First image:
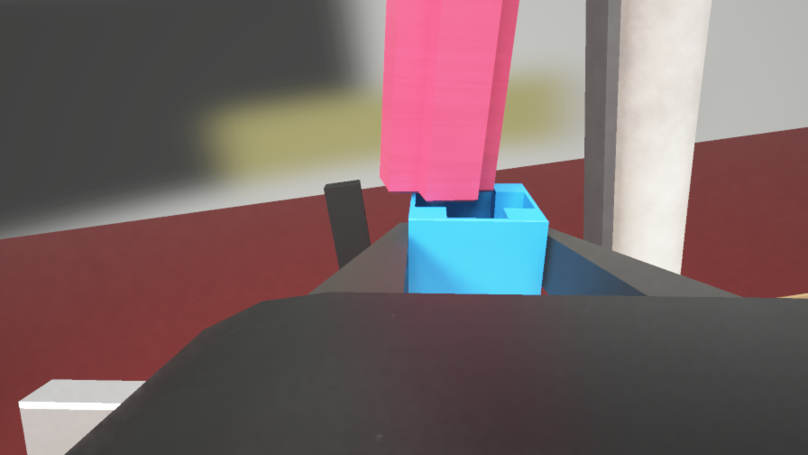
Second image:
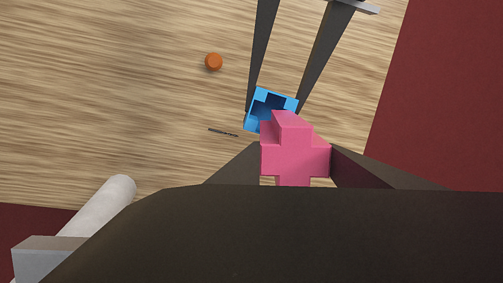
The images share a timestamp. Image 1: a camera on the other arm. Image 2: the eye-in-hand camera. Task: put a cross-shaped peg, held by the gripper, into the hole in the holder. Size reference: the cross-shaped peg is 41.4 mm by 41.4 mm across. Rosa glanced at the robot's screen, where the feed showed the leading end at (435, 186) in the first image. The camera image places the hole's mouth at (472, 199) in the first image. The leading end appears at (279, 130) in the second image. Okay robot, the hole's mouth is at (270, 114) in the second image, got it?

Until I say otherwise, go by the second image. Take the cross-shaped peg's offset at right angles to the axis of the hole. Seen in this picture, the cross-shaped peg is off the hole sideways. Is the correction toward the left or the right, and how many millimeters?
Toward the left, 9.5 mm
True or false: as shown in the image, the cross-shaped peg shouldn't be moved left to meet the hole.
False
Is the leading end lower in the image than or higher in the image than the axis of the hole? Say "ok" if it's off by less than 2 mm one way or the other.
lower
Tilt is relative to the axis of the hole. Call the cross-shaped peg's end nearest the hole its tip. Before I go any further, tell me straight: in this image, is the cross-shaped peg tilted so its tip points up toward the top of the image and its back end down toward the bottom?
No
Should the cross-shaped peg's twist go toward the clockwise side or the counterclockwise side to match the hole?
clockwise
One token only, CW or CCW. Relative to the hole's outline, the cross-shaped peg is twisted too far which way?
CCW
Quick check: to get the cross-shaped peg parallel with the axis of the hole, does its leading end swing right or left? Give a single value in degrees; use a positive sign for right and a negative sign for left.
-3.1
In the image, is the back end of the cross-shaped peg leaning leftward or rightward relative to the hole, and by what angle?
Leftward, 3.1°
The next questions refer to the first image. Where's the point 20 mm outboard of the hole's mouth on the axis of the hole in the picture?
(474, 145)
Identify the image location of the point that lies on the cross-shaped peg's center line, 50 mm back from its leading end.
(446, 51)
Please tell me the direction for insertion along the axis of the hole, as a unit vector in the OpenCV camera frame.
[0.00, 0.93, 0.36]
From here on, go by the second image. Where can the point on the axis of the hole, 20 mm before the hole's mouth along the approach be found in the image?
(272, 117)
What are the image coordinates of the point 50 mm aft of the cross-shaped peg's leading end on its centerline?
(283, 138)
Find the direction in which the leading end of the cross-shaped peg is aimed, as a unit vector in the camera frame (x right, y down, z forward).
[0.03, -0.18, 0.98]
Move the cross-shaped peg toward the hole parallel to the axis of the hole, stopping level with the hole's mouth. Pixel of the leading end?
(279, 129)
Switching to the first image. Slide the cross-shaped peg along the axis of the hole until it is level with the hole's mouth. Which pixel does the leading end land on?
(434, 189)
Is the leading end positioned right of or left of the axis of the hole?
left
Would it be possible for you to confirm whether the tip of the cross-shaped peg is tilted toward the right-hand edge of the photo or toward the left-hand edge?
It is tilted toward the left-hand edge.
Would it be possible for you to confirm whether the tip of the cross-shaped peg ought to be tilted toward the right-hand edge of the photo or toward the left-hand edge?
It ought to be tilted toward the right-hand edge.
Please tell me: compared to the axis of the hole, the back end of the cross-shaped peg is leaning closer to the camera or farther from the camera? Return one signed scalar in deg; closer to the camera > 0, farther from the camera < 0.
0.9
